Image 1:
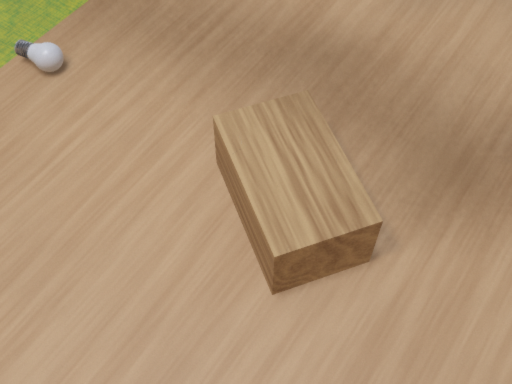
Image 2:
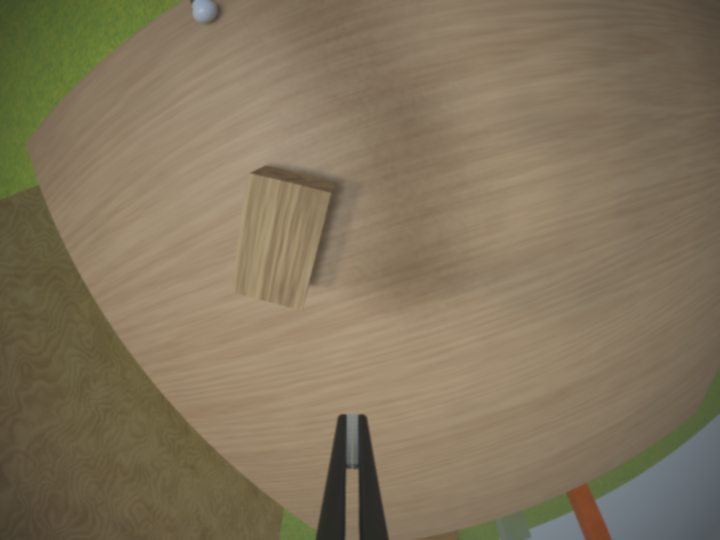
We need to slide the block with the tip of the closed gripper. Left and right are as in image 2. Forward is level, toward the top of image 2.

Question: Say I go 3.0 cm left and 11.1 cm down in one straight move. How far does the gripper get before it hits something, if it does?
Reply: All the way
